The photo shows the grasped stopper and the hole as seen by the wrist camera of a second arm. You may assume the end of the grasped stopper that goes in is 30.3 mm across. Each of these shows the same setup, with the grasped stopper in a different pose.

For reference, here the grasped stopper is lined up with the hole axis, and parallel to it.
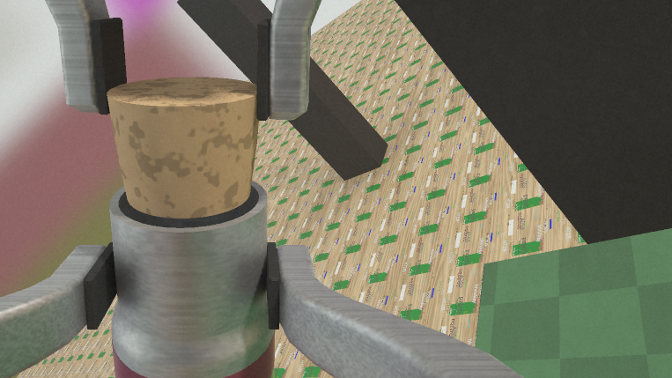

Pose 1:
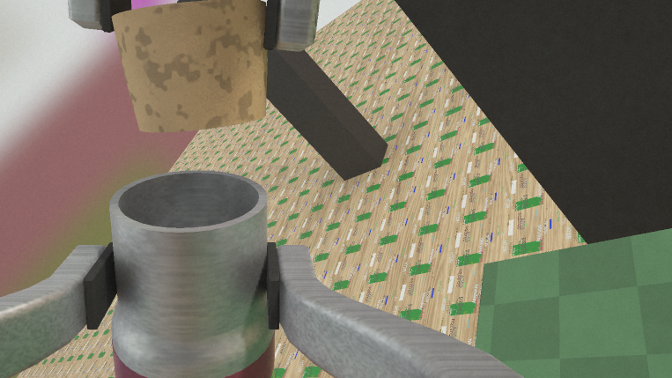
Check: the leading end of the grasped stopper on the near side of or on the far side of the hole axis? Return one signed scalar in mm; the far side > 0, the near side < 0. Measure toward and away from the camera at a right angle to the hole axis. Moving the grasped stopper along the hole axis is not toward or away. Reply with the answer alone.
0

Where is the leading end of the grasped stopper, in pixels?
[203, 121]

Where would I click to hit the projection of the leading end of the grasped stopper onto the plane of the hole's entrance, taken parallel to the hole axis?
[205, 195]

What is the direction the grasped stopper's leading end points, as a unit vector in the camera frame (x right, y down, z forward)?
[0.10, 0.98, 0.16]

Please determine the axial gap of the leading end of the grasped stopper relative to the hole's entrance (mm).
17 mm

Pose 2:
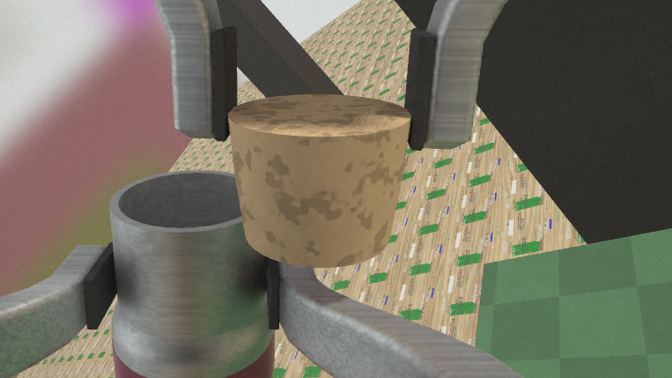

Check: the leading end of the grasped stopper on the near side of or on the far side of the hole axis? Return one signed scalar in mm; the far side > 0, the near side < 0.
-18

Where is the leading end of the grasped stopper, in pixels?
[315, 230]

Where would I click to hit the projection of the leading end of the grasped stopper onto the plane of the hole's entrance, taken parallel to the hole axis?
[315, 232]

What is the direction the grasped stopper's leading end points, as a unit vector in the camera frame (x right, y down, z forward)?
[0.02, 0.96, 0.29]

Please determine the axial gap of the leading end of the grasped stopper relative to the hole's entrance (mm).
0 mm

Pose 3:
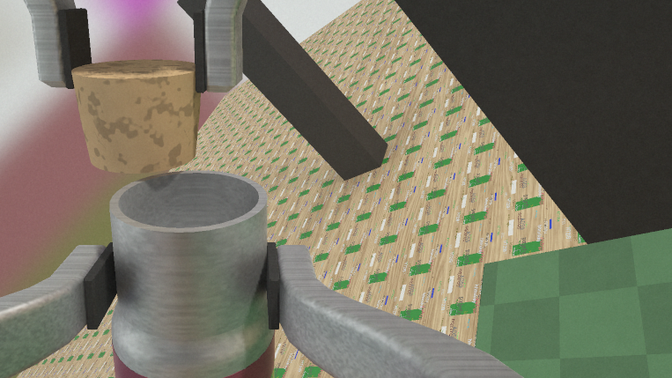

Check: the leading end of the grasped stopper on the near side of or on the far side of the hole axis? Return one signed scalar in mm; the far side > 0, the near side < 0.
25

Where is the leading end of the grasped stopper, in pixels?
[144, 155]

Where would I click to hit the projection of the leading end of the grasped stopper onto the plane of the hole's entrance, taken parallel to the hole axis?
[144, 164]

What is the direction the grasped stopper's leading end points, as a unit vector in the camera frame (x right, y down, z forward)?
[0.00, 0.96, 0.29]

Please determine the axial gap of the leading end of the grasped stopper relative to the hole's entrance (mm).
2 mm

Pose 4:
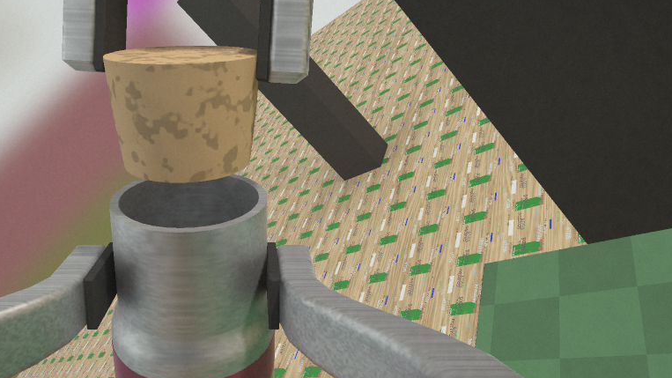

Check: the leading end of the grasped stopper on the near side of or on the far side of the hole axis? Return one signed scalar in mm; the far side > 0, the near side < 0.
0

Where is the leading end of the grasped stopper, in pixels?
[188, 160]

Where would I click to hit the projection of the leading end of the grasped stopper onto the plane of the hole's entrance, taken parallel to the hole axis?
[189, 196]

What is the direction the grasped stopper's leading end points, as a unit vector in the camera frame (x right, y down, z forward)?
[0.01, 0.96, 0.29]

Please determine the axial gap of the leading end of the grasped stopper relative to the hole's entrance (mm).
9 mm

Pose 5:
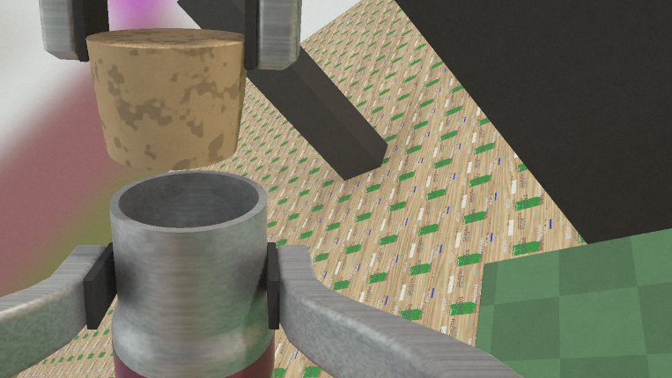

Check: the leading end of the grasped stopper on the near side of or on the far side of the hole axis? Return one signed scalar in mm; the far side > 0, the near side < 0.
-1

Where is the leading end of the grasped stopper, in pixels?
[173, 147]

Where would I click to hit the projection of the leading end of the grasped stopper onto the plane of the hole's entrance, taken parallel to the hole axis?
[176, 199]

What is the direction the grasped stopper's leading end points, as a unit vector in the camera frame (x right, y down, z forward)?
[-0.02, 0.95, 0.32]

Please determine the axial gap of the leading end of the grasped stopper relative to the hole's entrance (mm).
12 mm

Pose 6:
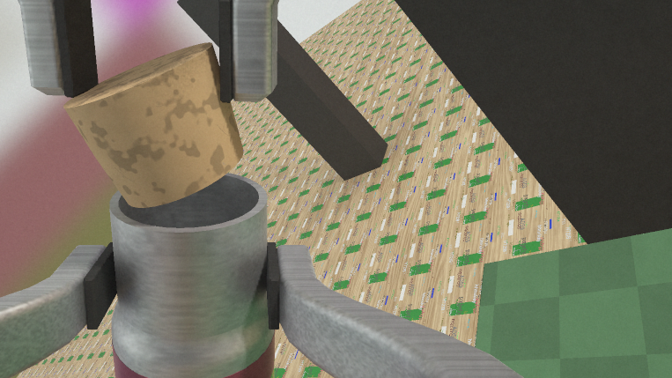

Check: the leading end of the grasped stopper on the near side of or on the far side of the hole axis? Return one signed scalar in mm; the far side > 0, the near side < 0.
-2

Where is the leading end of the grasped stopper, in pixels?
[185, 172]

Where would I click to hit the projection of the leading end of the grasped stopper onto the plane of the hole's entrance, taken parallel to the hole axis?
[186, 201]

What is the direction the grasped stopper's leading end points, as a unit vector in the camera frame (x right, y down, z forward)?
[0.36, 0.88, 0.31]

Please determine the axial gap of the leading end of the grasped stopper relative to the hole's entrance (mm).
7 mm
